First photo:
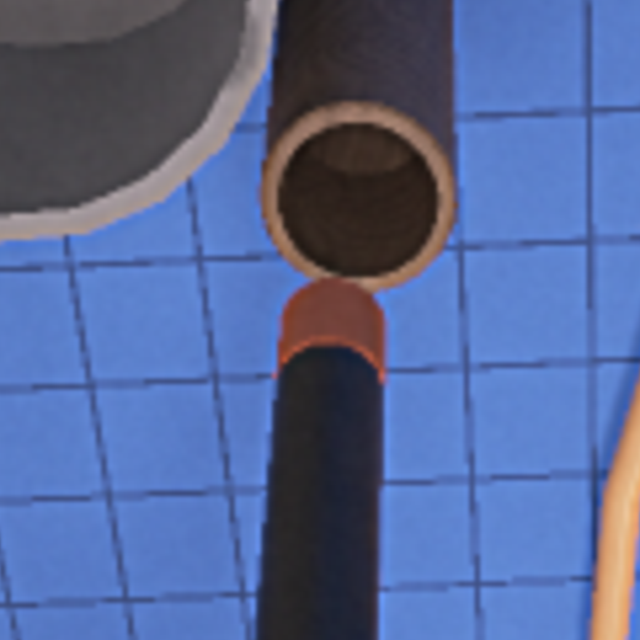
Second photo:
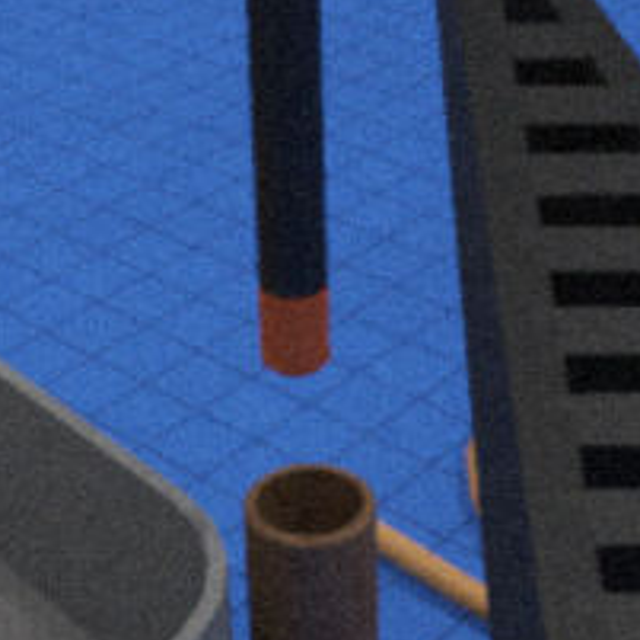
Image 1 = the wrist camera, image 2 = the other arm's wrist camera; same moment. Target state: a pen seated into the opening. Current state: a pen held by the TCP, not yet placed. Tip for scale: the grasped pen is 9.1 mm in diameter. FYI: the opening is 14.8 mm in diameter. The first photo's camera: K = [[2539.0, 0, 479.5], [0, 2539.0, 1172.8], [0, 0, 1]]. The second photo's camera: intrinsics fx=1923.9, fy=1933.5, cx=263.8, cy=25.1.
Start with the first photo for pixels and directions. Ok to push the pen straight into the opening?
Yes. It's lined up and straight, so slide it straight in.
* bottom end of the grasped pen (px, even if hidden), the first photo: [333, 322]
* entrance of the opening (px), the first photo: [358, 202]
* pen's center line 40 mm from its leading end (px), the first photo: [318, 584]
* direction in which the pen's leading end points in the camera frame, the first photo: [-0.01, -0.72, 0.69]
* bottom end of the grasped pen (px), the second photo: [295, 362]
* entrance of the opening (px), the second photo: [309, 501]
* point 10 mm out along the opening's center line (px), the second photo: [307, 439]
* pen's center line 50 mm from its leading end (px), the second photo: [283, 4]
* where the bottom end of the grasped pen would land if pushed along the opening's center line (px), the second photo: [300, 507]
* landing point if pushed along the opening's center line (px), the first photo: [340, 201]
